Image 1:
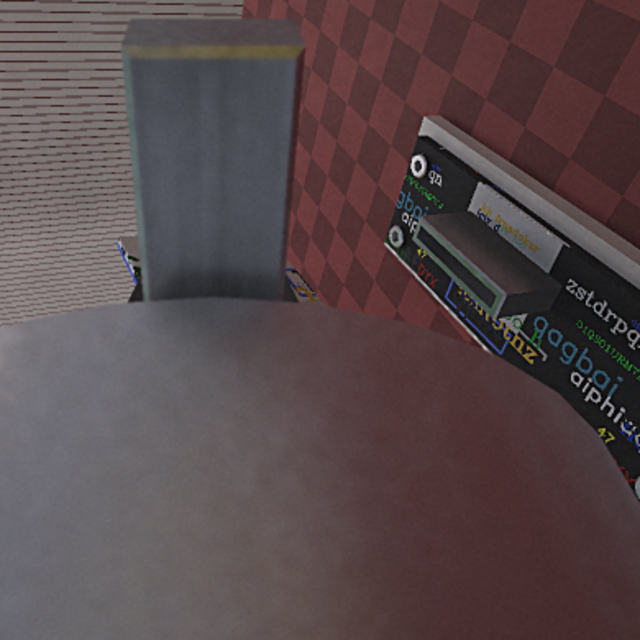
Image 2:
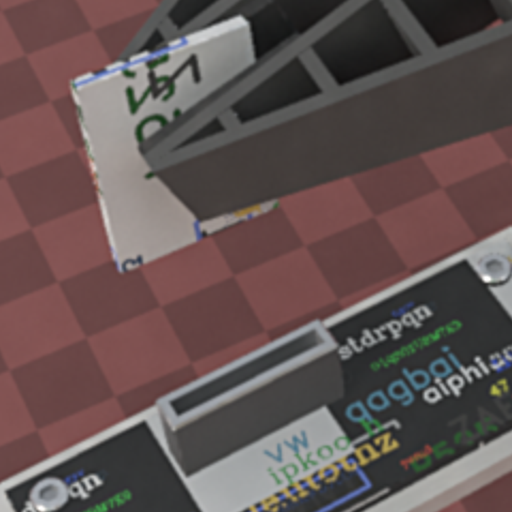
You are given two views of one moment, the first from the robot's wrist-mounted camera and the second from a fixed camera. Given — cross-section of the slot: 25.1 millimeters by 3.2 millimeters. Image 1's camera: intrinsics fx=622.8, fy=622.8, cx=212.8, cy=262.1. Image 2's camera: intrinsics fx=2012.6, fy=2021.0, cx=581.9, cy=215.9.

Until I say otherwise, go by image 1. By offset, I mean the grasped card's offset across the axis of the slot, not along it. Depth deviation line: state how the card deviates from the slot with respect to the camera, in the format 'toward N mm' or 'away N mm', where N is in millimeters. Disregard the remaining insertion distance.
away 1.9 mm
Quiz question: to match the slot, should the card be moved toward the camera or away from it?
Toward it
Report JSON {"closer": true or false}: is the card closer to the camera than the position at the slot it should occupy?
{"closer": false}
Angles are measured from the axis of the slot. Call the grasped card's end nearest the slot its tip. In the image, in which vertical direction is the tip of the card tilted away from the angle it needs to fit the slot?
Down
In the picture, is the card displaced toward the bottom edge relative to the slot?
No
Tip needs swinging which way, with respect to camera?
Toward the camera.
